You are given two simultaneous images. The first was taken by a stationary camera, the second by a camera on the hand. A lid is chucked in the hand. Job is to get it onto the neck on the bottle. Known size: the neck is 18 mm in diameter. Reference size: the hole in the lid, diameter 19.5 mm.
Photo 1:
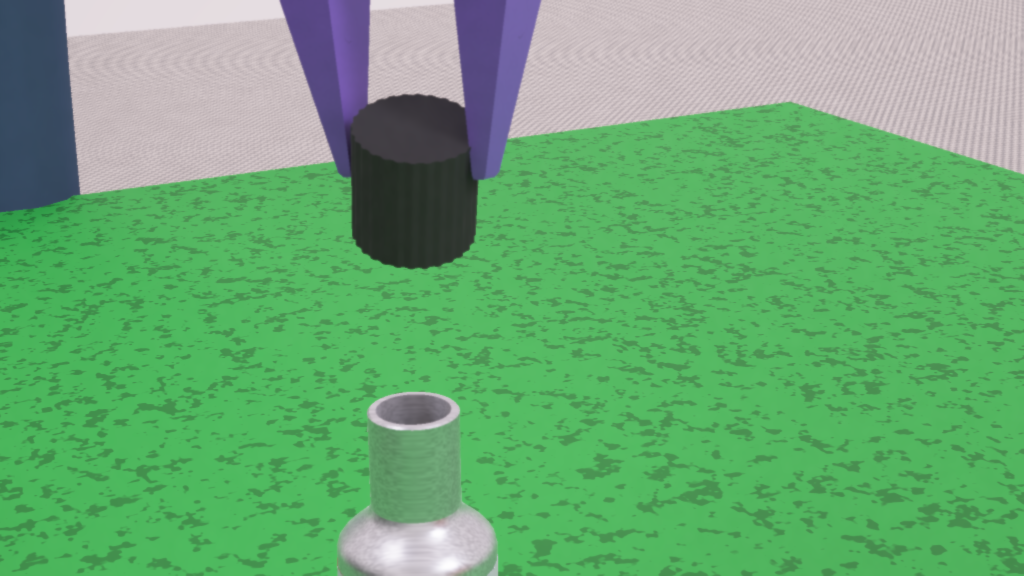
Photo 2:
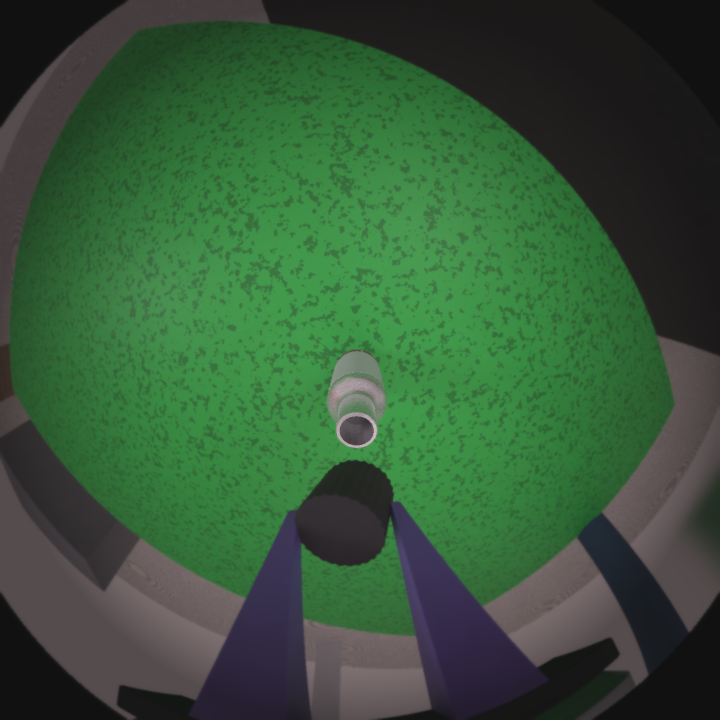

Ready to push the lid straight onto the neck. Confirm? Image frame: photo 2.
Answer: No. Swing the lid's rear end 12 degrees right and 15 degrees farther from the camera, pivoting on its leading end. Shift the lid 0.24 cm closer to the camera. Then guide it straight on.
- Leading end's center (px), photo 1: (413,231)
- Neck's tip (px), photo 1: (413,409)
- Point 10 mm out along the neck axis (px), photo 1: (412,361)
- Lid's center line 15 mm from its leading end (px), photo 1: (415,165)
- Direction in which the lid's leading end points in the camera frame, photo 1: [-0.05, 0.79, 0.61]
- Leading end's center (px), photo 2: (357,492)
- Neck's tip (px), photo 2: (356,431)
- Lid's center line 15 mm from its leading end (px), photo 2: (345,517)
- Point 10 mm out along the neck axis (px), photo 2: (356,444)
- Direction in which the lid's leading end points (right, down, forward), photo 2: [0.20, 0.00, 0.98]
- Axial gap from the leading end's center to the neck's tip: 3.53 cm
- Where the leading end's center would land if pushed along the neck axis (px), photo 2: (357,435)
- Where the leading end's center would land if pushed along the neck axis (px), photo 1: (418,404)
